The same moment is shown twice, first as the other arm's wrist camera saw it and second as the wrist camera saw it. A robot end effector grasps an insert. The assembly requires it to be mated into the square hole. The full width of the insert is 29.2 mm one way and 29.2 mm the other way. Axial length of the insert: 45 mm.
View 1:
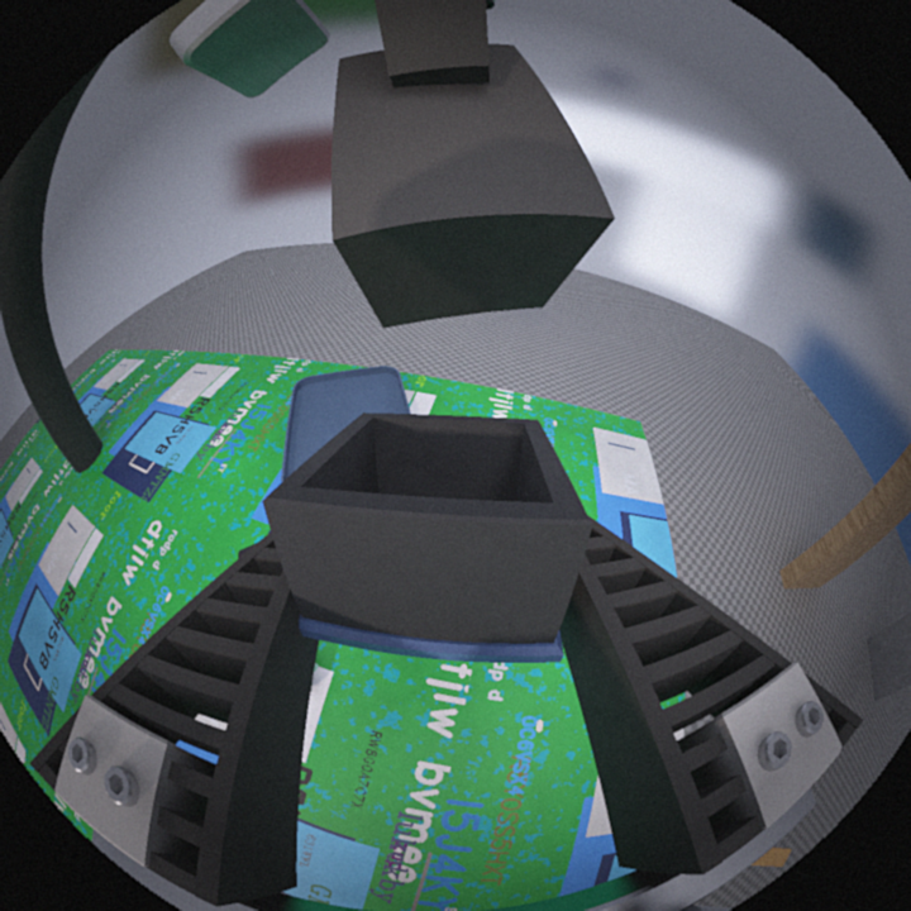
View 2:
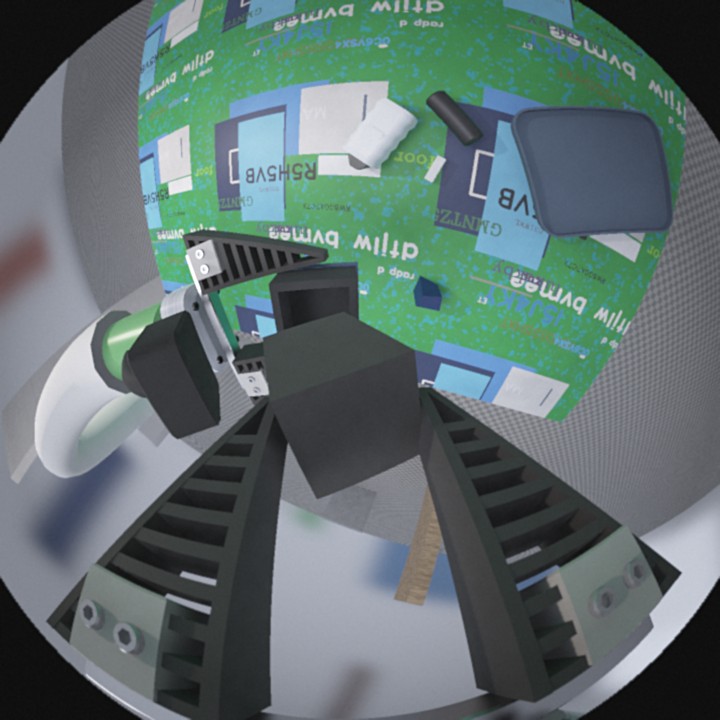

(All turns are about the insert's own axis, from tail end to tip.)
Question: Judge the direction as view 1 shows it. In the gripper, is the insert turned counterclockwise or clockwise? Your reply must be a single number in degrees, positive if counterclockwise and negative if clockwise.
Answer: -10
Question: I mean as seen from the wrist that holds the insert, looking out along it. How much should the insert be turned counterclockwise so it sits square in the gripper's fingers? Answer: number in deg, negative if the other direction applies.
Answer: -10
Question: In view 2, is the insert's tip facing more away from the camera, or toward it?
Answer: Away
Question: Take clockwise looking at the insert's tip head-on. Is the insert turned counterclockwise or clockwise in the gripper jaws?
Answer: Clockwise
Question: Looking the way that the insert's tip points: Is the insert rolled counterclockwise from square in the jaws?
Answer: Yes
